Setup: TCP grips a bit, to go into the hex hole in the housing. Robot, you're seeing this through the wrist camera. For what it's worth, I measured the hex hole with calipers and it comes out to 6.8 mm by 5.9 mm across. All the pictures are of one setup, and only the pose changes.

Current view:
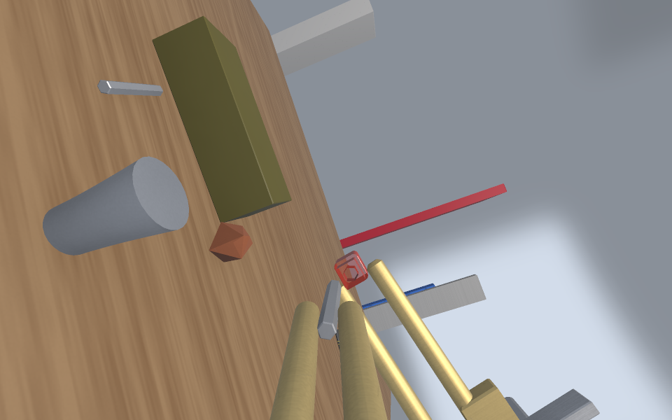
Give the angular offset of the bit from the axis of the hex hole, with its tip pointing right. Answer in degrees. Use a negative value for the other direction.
-0.7
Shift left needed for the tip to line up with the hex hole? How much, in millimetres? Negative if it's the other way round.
-7
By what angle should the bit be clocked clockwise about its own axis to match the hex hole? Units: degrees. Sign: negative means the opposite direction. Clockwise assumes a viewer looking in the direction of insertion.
-9.1
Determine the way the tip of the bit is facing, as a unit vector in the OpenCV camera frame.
[0.05, -0.09, 0.99]

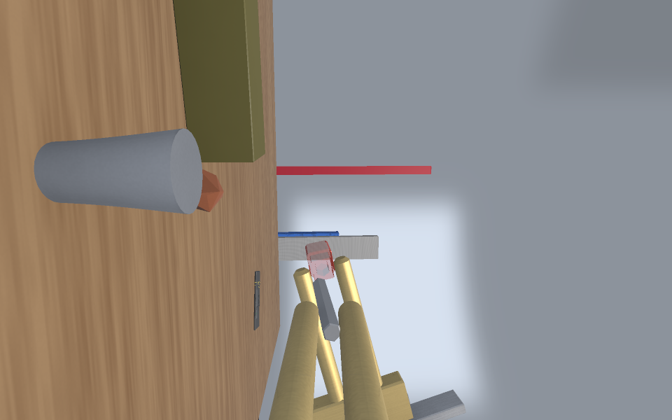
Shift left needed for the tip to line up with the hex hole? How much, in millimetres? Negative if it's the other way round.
-3
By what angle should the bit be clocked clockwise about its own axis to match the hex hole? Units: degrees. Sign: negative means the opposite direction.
3.6
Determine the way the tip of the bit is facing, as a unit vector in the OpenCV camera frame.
[-0.14, -0.12, 0.98]

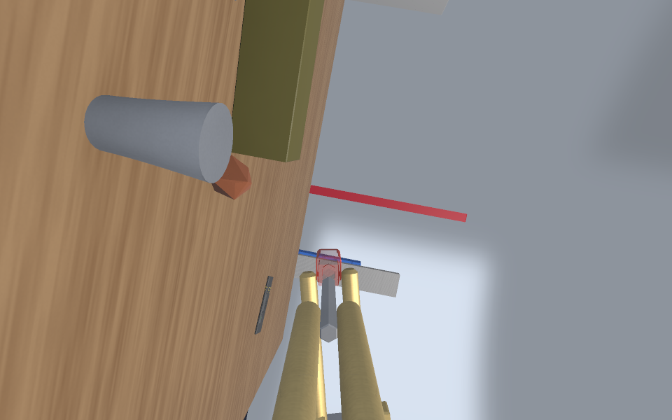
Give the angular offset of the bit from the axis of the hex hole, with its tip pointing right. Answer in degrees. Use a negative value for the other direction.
0.0
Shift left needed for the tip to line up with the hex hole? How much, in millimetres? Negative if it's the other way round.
0
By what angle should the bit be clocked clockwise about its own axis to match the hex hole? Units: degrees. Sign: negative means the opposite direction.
0.0
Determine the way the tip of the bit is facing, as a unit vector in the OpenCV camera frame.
[-0.02, -0.13, 0.99]

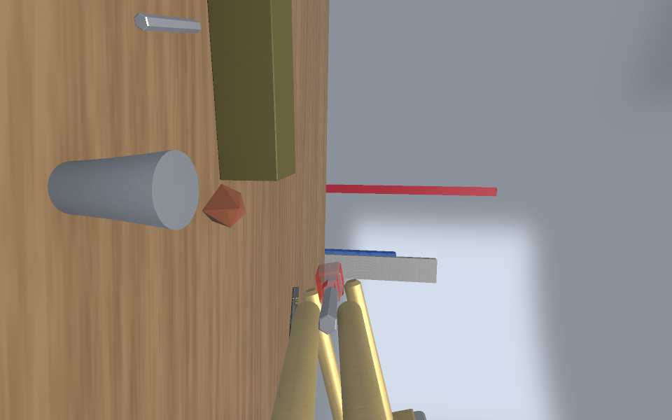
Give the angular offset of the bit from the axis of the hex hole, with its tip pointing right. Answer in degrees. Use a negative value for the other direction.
0.1
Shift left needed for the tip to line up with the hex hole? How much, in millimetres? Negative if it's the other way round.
2
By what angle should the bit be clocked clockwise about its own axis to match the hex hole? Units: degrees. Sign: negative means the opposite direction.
-9.8
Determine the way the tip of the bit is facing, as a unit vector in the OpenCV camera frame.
[0.02, 0.03, 1.00]

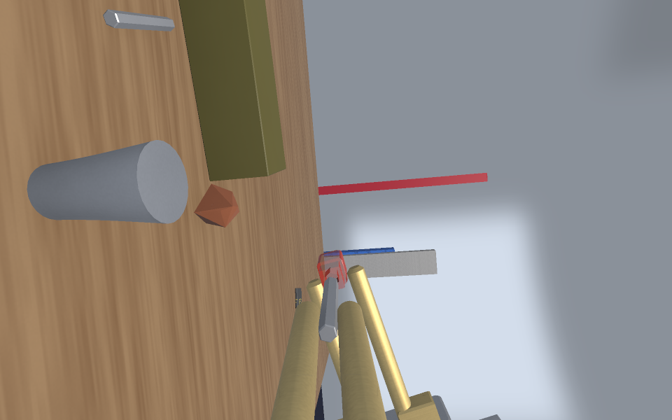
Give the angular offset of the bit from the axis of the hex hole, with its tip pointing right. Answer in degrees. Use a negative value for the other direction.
0.3
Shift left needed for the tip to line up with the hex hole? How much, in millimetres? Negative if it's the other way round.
0
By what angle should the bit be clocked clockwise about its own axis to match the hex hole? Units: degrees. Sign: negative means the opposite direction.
0.0
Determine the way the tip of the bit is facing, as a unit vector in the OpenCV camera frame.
[0.01, -0.14, 0.99]

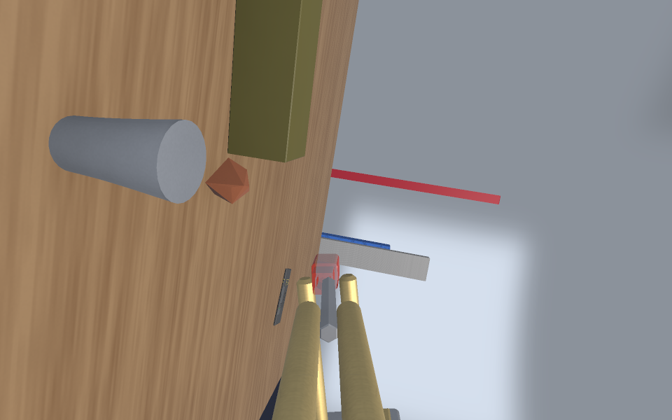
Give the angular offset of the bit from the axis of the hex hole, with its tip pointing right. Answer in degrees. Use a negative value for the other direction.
-4.1
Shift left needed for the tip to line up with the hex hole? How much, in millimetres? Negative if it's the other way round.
2
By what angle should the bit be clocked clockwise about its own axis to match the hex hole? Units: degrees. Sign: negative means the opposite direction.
-1.8
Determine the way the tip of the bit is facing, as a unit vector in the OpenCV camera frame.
[-0.02, -0.13, 0.99]

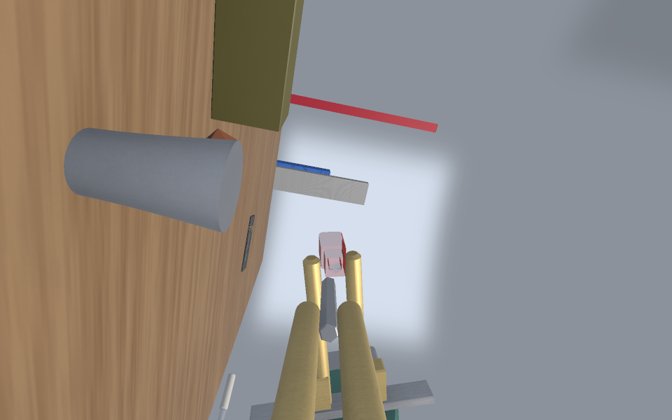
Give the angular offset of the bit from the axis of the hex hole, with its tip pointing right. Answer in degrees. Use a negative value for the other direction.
2.7
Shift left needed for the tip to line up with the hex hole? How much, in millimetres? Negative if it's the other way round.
-4
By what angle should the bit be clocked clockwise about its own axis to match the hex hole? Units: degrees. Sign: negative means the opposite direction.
13.0
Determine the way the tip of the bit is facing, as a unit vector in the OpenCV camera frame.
[-0.02, -0.13, 0.99]

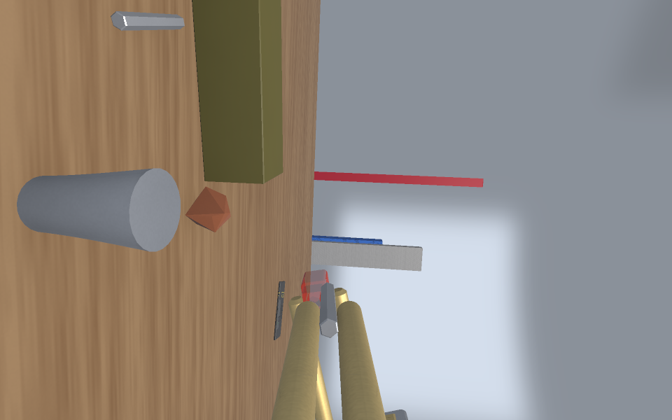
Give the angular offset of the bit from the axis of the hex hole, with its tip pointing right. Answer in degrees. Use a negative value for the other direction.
-1.2
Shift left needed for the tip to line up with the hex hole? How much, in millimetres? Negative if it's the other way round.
6
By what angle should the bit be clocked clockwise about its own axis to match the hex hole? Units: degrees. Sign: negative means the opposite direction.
1.1
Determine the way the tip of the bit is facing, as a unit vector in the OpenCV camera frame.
[-0.03, -0.04, 1.00]
